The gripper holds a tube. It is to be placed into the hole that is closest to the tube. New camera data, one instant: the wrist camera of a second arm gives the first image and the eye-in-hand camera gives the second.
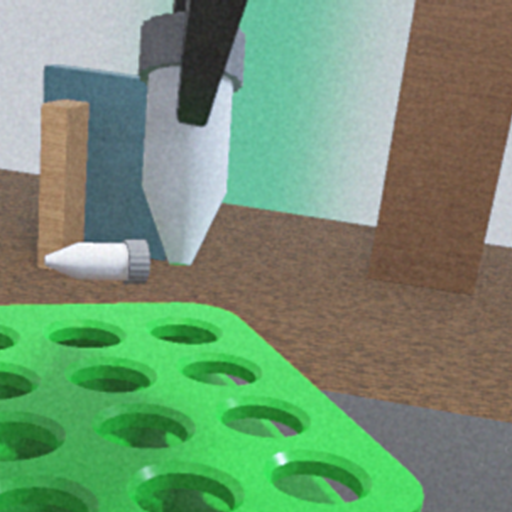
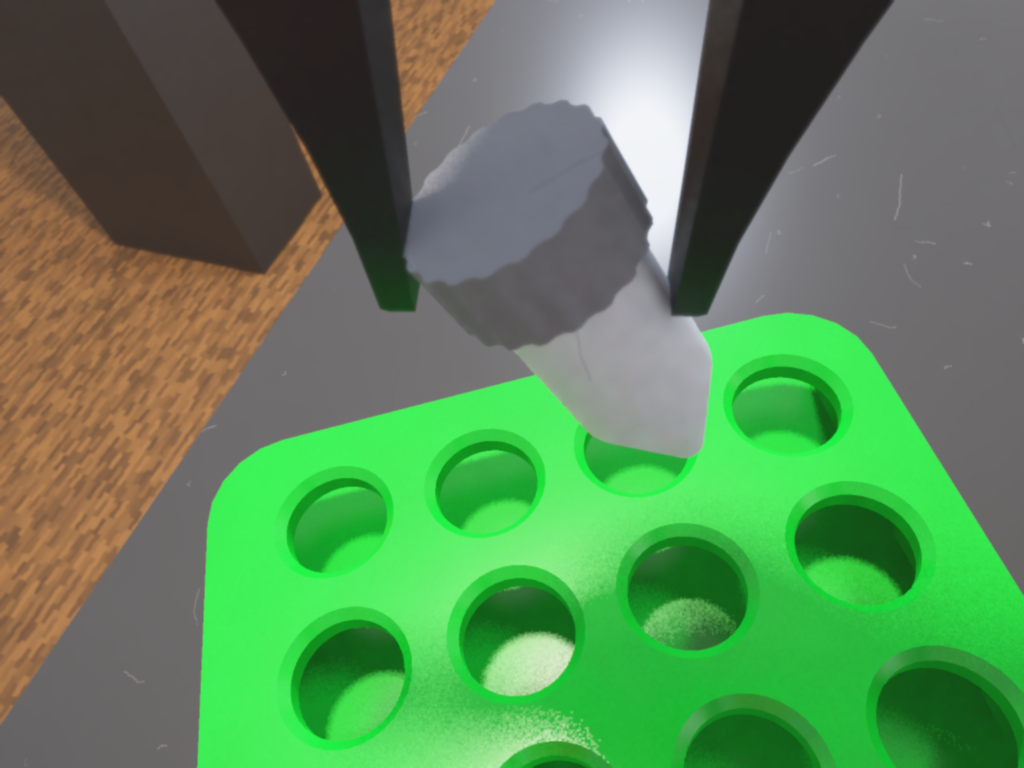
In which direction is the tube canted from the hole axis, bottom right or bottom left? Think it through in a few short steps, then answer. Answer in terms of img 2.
Bottom at [687, 443]
50 mm back along its center line: [524, 224]
If it were straight, that would be at [698, 187]
The difference has a component of 174.2 px left
At about 9.47 px/mm, that's 174.2 / 9.47 = 18.4 mm
Its rear end leans asin(18.4 / 50) = 22° that way, so its bottom points right
Answer: right
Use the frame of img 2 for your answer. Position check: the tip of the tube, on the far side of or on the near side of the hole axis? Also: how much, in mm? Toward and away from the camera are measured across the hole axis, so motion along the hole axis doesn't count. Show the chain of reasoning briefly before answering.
Img 2: bottom at [687, 443], hole at [686, 587]
Img 1: bottom at [179, 264], hole at [144, 424]
Let g be the gap along the axis, d the offset away from img 2's camera, and s the offset to the right in img 2
s ≈ -1.0 mm
In img 2 it looks 21.3 mm out along the axis: 0.37 g + 0.93 d + 0.01 s = 21.3
In img 1 it looks 39.5 mm out along the axis: 0.9 g - 0.02 d - 0.44 s = 39.5
Solving: g = 43.5 mm, d = 5.6 mm
Answer: 5.6 mm to the far side
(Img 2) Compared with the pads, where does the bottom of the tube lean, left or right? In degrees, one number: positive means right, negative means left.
30
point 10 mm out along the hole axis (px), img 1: [146, 389]
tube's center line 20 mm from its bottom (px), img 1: [184, 181]
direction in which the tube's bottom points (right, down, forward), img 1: [-0.06, 1.00, 0.03]
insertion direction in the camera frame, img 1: [-0.12, 0.91, 0.39]
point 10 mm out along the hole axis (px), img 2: [687, 566]
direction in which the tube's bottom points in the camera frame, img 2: [0.51, 0.53, 0.68]
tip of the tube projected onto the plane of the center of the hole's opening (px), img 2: [682, 559]
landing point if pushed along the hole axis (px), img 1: [166, 425]
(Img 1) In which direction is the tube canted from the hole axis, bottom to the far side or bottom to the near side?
near side
